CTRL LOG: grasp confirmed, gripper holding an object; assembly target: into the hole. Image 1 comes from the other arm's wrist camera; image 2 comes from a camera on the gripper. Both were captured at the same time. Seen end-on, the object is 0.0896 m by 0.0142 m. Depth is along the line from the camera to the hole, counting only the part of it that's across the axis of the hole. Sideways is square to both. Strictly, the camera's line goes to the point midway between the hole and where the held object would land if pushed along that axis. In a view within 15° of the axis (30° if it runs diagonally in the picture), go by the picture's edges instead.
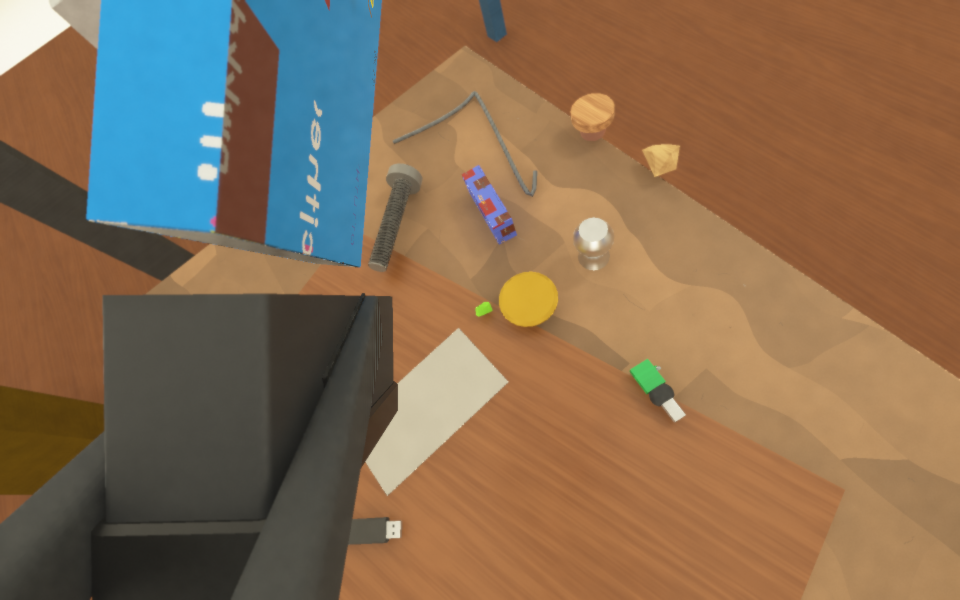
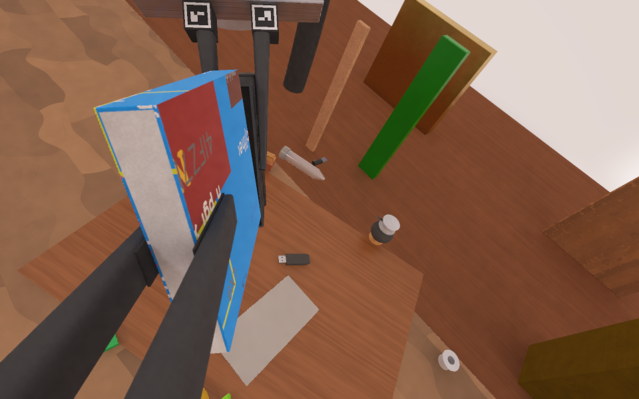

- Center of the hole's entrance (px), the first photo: (312, 296)
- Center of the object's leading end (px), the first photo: (288, 255)
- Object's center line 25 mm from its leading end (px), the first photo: (297, 140)
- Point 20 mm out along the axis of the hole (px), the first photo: (311, 214)
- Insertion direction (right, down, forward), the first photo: [0.01, 1.00, 0.00]
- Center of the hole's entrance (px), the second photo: (240, 165)
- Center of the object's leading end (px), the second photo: (238, 152)
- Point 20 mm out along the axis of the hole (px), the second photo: (237, 178)
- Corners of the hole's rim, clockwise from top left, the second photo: (213, 86), (249, 86), (261, 225), (234, 227)
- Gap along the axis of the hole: 8.9 mm
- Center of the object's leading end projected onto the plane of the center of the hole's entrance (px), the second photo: (240, 147)
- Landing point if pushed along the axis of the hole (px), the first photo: (288, 295)

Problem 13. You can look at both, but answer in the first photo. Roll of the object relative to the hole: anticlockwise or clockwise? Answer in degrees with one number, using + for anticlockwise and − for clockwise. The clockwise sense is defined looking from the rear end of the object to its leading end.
3.3

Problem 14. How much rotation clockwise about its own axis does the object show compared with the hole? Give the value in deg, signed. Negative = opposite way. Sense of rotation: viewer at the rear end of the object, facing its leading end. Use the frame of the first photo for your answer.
-3.3

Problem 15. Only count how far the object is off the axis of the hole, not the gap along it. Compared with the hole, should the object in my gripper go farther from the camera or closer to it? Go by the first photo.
It should go farther from the camera.

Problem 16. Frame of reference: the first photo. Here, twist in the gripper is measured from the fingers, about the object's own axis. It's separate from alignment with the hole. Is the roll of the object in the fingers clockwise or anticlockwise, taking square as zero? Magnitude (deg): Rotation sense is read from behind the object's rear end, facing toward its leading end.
2.1° anticlockwise

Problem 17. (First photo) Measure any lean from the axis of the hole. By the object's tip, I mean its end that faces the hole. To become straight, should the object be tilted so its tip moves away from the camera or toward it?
It should be tilted so its tip moves toward the camera.

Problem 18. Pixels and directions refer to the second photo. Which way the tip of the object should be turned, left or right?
It should be turned to the left.

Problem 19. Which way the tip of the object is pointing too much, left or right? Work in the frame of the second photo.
It points too much to the right.
